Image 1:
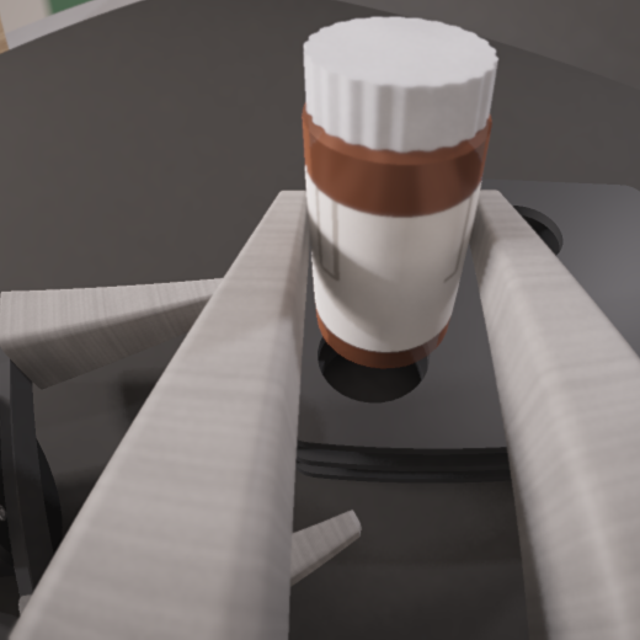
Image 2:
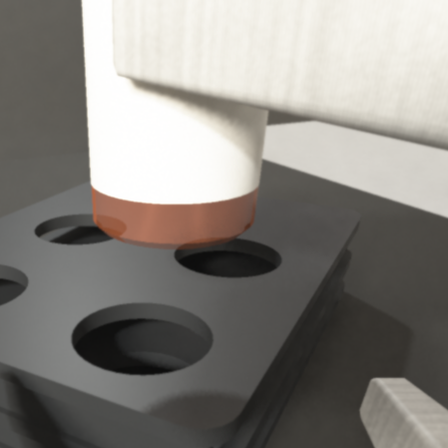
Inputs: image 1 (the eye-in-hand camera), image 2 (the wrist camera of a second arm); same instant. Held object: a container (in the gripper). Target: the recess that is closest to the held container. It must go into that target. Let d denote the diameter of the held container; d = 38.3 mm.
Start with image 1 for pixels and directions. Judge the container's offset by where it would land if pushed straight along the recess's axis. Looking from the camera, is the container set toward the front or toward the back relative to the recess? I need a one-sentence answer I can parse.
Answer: It is set toward the front.
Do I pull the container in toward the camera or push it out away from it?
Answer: Push it out away from the camera, 7.2 mm.
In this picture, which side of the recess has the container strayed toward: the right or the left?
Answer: It has strayed toward the right.
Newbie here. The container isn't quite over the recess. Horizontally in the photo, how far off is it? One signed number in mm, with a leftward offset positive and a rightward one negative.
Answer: -2.0 mm
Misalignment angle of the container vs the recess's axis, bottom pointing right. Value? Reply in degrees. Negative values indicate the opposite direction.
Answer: 0
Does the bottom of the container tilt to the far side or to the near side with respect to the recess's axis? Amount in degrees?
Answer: 0 degrees
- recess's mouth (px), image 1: (373, 353)
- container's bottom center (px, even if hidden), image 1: (383, 316)
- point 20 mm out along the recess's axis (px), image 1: (376, 320)
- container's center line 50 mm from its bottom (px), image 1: (393, 178)
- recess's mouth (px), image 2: (141, 334)
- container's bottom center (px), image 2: (172, 223)
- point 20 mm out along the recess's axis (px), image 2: (142, 268)
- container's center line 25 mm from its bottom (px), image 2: (176, 109)
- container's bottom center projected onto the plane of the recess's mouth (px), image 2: (168, 338)
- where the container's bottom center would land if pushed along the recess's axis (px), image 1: (378, 371)
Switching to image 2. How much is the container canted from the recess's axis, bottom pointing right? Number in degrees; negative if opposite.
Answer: 0
